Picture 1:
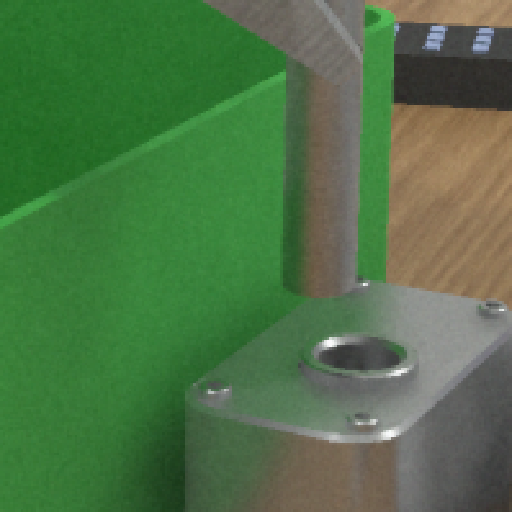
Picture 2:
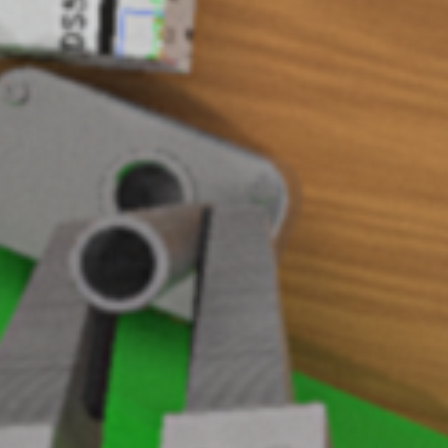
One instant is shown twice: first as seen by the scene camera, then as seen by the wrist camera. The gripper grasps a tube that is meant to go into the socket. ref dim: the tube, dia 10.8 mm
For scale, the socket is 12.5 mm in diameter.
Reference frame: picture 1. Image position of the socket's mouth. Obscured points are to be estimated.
[359, 353]
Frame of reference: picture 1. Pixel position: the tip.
[318, 283]
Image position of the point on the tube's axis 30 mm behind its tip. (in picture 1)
[323, 87]
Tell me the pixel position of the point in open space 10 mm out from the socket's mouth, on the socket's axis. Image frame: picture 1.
[361, 291]
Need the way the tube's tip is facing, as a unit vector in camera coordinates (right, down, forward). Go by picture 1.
[0.00, 0.91, 0.41]
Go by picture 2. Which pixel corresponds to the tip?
[202, 232]
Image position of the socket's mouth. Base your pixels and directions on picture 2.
[146, 197]
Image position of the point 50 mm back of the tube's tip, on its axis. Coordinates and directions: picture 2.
[147, 252]
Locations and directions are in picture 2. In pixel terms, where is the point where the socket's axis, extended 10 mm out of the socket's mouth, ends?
[132, 198]
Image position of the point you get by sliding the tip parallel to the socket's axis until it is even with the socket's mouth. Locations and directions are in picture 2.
[218, 227]
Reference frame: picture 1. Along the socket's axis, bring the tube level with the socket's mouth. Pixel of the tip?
[316, 386]
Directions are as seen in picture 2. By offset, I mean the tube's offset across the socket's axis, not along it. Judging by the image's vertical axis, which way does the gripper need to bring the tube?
Up
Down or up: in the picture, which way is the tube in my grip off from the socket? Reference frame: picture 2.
down
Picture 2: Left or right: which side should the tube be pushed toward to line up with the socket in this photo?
left
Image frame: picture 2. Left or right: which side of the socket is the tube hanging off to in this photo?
right
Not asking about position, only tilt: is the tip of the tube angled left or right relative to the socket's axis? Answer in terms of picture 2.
Left
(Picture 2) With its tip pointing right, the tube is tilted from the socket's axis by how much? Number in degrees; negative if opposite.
-3
